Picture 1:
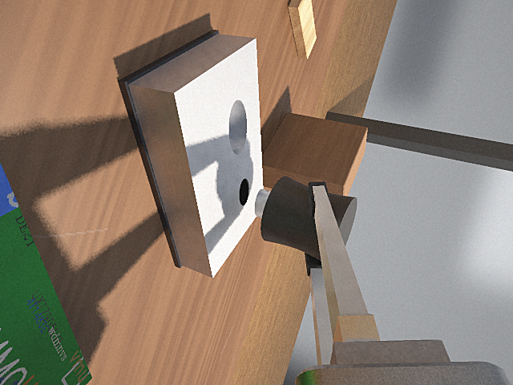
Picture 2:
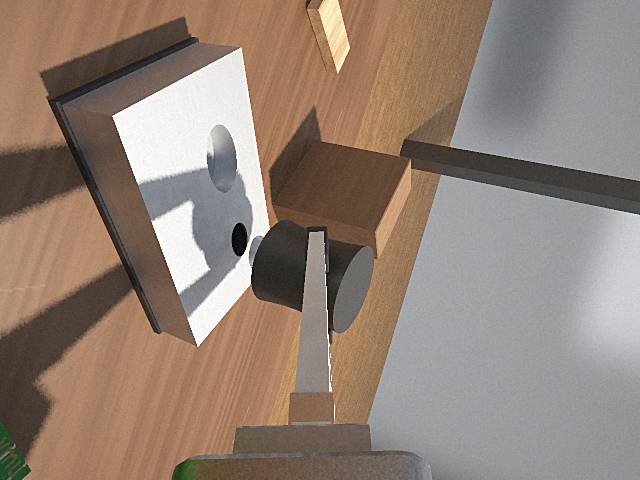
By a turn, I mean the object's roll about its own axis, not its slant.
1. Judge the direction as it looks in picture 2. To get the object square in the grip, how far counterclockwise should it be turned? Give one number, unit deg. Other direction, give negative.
16
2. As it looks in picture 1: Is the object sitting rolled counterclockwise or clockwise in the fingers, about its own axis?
Clockwise
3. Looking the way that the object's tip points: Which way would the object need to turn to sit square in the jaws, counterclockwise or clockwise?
Counterclockwise
